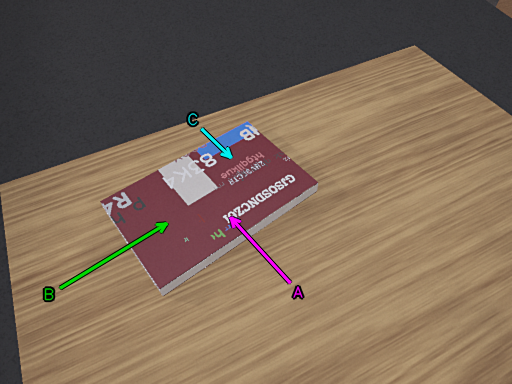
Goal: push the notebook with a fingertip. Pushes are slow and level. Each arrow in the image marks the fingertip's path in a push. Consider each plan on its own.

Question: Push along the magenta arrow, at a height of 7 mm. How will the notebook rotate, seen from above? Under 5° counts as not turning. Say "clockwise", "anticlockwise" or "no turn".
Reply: no turn

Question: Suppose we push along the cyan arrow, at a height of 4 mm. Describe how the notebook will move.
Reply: It slides, and turns clockwise by about 15° (seen from above).
